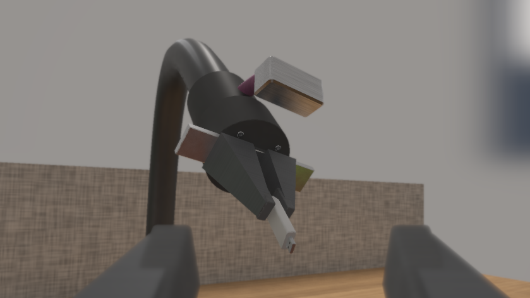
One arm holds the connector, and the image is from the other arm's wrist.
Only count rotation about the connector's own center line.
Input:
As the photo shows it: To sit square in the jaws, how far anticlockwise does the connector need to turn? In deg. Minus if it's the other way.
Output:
-16
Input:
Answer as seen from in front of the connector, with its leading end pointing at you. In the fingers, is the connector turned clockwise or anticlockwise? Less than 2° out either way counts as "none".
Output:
Anticlockwise
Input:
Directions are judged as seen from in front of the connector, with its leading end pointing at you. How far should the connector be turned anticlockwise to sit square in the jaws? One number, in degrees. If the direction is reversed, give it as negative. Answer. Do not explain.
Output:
-16
